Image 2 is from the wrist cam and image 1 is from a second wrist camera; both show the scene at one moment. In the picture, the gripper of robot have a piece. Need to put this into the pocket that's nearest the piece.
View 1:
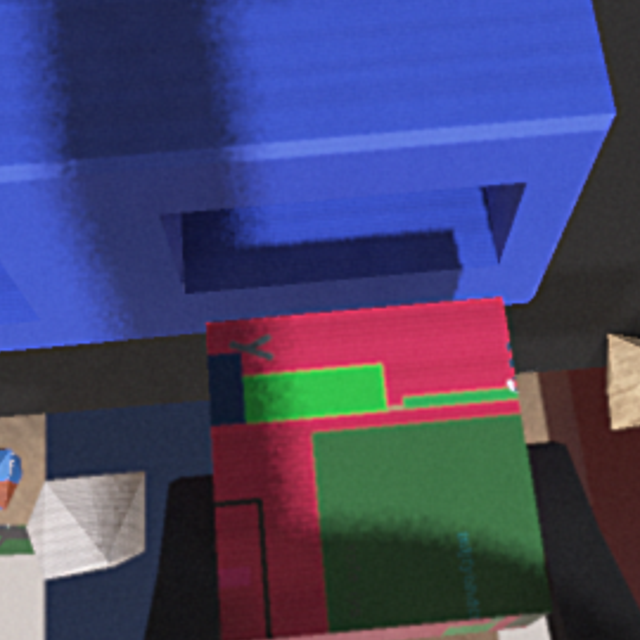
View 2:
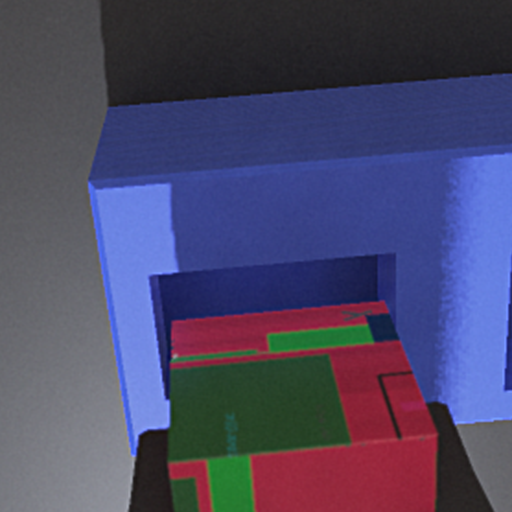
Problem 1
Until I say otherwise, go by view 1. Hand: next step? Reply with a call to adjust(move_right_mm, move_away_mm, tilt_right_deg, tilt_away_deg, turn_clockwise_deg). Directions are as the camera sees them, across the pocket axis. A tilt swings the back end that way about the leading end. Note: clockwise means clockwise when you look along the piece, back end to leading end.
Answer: adjust(0.0, -1.2, 0, 0, 0)
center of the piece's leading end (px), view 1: (353, 333)
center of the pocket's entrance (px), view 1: (343, 242)
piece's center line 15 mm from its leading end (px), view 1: (369, 491)
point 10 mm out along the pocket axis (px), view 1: (353, 339)
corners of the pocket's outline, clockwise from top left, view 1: (158, 214), (527, 181), (498, 265), (184, 294)
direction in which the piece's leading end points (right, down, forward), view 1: [-0.09, -0.91, 0.40]
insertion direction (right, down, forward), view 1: [-0.10, -0.91, 0.40]
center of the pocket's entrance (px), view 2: (276, 328)
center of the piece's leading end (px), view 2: (281, 357)
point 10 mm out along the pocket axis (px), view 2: (283, 369)
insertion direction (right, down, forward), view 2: [-0.07, -0.42, 0.90]
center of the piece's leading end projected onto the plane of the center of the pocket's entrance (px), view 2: (275, 321)
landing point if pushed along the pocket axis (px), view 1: (343, 246)
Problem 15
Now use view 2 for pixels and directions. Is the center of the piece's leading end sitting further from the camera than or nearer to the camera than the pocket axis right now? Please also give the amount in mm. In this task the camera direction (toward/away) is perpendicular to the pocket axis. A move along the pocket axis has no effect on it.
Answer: 1.2 mm nearer
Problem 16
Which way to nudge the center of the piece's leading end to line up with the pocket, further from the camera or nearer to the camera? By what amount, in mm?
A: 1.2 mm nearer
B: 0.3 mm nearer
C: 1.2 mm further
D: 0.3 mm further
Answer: C
